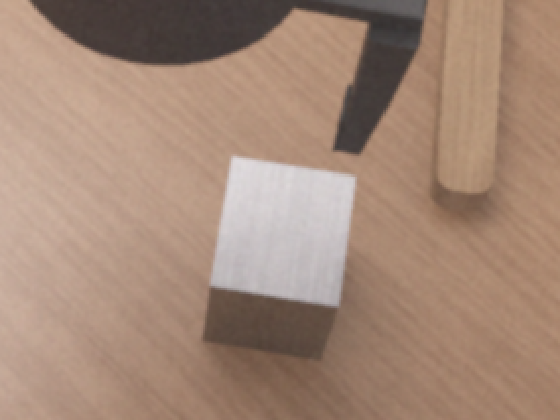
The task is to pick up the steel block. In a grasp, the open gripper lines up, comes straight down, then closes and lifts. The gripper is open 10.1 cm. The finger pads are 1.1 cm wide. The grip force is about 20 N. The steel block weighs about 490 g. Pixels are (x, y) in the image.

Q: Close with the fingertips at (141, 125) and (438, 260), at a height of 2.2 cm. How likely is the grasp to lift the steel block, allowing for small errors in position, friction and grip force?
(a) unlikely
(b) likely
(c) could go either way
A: c
